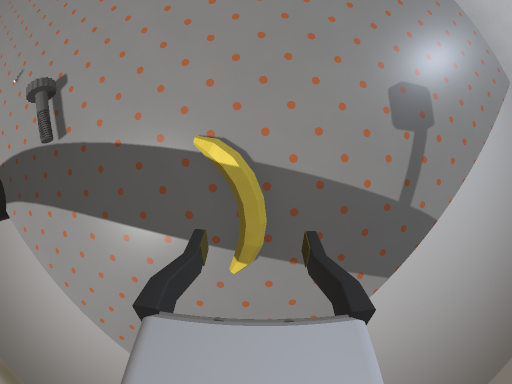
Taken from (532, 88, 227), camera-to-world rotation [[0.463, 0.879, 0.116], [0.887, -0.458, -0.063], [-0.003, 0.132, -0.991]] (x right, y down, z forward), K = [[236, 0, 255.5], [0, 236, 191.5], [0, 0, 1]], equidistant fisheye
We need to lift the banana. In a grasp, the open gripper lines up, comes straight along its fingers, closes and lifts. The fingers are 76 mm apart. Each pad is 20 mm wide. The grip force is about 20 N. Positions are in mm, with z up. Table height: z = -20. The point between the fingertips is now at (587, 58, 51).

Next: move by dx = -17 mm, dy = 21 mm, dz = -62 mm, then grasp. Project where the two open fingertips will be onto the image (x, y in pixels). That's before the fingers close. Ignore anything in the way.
(228, 196) and (302, 198)

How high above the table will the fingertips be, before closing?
9 mm

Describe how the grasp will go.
It's held firmly, and lifts cleanly.

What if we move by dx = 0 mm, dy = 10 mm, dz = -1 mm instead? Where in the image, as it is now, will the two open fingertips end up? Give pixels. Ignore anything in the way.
(218, 233) and (313, 234)

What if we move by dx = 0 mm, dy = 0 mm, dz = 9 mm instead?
(205, 243) and (305, 244)
